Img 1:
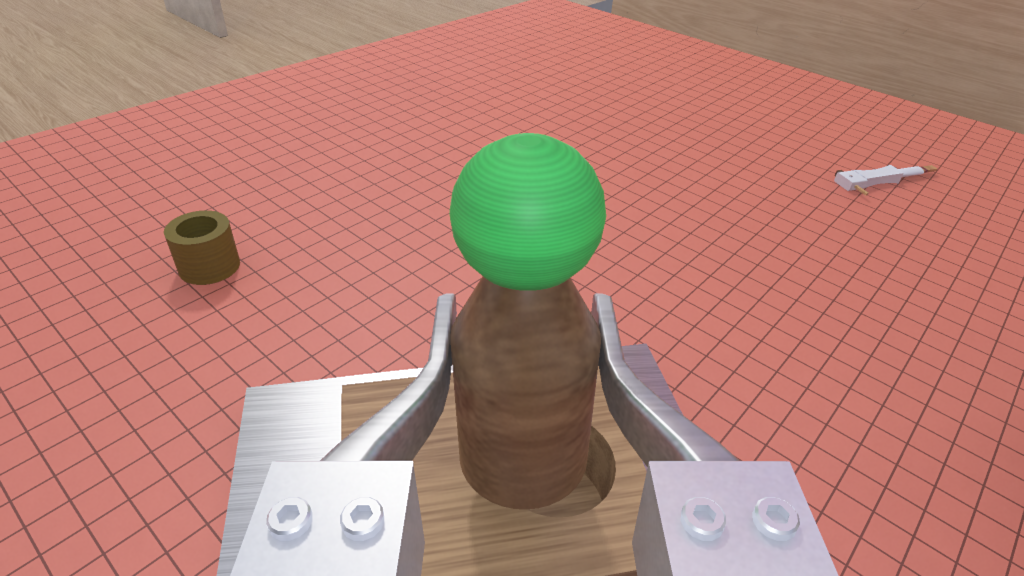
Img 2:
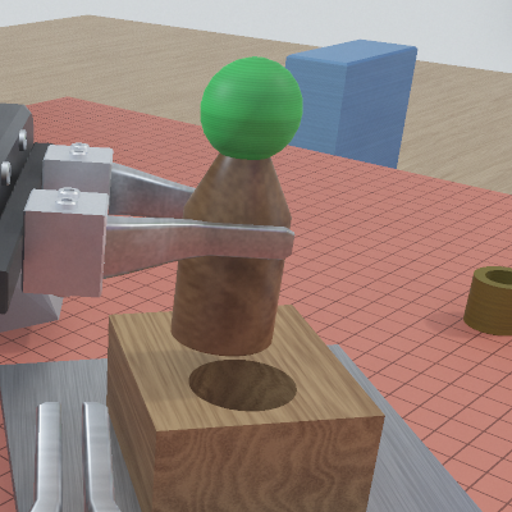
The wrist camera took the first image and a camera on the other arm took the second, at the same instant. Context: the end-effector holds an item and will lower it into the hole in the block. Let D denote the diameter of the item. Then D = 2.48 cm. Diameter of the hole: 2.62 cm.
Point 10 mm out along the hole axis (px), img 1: (558, 431)
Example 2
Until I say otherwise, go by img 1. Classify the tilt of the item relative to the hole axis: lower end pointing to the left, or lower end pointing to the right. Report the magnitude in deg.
Right, 3°
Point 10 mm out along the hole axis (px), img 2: (246, 347)
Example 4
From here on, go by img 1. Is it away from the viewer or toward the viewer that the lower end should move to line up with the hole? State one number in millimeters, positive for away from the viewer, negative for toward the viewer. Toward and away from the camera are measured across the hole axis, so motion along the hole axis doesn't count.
6.4
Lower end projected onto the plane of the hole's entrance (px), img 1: (520, 482)
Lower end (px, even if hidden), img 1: (523, 454)
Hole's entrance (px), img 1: (554, 460)
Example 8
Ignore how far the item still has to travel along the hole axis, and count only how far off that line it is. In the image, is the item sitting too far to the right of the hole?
No
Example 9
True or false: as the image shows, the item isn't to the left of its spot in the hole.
False
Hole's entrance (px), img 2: (242, 384)
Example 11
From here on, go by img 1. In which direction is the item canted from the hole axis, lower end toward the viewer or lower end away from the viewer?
Toward
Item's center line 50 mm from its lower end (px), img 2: (248, 130)
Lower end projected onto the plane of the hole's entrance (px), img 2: (217, 369)
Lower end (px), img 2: (220, 336)
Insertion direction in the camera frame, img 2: [0.01, 0.87, 0.49]
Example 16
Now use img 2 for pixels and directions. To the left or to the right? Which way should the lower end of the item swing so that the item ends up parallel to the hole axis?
Right
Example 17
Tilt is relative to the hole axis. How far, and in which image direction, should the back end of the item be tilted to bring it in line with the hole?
2° to the left
